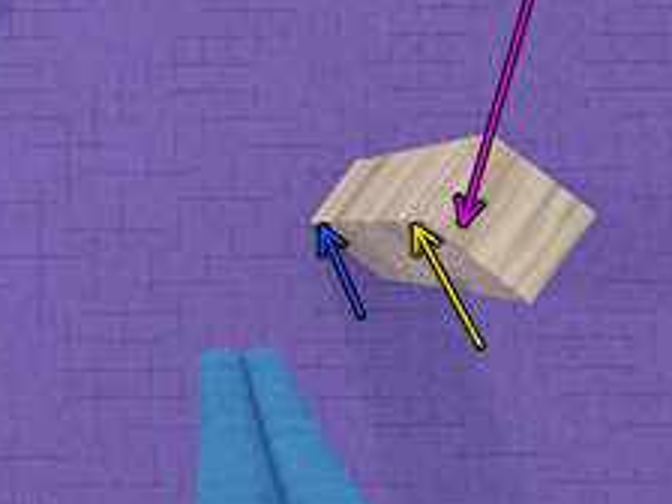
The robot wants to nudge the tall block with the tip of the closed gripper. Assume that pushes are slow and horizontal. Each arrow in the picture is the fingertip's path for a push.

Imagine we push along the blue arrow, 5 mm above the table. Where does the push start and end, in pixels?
From (361, 315) to (322, 227)

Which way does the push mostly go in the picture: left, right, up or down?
up

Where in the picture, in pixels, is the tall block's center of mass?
(426, 218)

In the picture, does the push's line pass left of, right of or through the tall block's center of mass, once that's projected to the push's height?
Left of it

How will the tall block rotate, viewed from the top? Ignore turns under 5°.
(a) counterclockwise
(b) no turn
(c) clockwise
c
